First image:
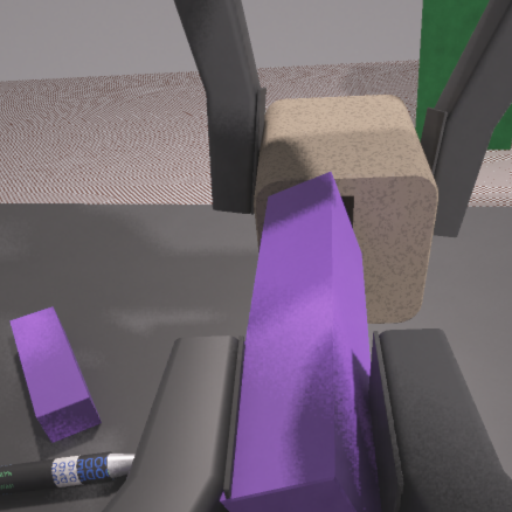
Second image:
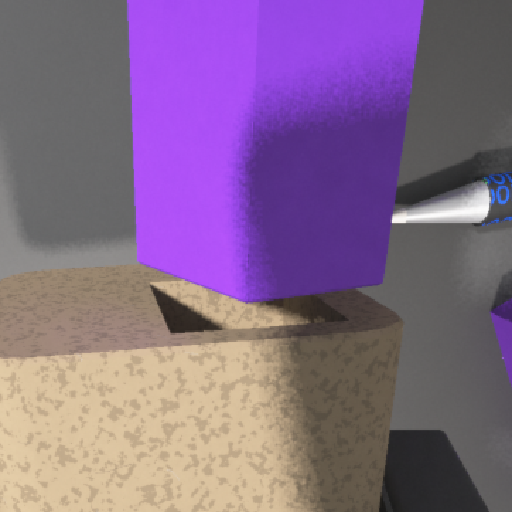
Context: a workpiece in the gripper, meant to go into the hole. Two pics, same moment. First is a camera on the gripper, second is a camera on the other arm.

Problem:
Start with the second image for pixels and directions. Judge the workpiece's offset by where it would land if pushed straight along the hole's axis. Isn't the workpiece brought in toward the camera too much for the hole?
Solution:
Yes
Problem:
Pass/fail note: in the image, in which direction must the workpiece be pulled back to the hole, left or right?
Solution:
Left
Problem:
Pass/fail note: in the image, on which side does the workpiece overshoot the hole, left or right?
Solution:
Right
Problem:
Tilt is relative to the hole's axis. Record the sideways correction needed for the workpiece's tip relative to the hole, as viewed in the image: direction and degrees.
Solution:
Right, 2.0°
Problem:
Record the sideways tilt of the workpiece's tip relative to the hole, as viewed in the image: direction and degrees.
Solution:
Left, 2.0°
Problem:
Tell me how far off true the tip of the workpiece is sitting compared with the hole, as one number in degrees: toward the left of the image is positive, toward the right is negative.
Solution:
2.0°
